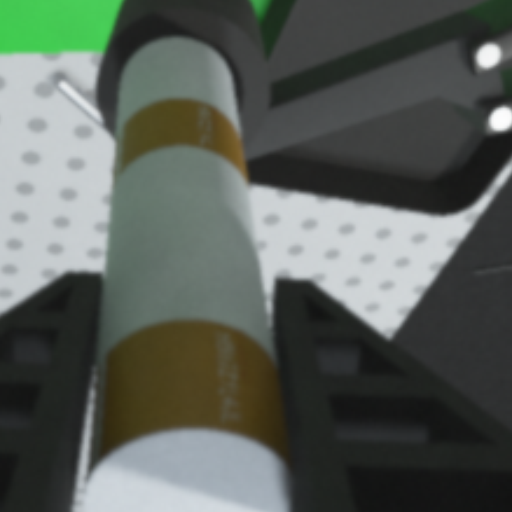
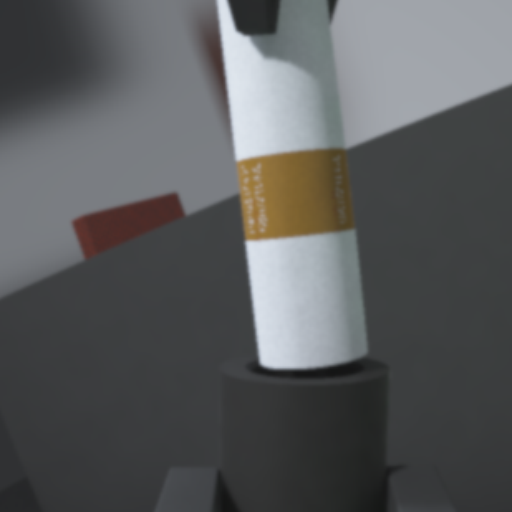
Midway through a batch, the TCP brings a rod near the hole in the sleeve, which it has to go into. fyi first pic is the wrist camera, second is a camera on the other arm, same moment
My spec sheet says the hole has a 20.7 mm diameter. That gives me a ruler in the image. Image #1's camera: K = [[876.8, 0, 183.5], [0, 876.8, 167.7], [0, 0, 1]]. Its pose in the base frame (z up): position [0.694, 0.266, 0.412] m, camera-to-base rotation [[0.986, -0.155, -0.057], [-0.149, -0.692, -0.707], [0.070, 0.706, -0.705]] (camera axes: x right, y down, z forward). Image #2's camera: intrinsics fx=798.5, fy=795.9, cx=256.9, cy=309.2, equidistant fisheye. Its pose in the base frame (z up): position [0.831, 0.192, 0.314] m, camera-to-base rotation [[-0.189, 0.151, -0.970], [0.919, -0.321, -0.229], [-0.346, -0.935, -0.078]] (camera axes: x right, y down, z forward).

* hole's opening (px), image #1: (182, 93)
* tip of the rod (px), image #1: (176, 89)
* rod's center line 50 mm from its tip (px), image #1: (182, 259)
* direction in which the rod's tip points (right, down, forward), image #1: [-0.02, -0.52, 0.85]
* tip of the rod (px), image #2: (313, 356)
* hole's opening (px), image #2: (304, 366)
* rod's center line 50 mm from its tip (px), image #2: (283, 90)
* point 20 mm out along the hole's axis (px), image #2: (305, 260)
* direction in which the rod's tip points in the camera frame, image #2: [0.12, 0.99, 0.12]
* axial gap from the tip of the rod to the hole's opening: 2 mm
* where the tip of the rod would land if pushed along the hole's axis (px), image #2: (313, 366)
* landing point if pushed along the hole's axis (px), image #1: (176, 86)
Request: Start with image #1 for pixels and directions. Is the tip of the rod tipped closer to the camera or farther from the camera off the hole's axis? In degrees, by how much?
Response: closer, 6°
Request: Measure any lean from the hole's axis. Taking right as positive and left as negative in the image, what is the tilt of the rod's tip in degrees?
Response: -3°
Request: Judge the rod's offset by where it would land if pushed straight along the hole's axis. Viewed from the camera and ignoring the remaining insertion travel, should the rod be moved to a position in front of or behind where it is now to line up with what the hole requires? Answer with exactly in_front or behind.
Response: behind
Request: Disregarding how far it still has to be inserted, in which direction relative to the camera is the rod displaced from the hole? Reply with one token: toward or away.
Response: toward
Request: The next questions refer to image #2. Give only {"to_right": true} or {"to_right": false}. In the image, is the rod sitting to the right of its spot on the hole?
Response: {"to_right": true}
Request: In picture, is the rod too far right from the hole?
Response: Yes
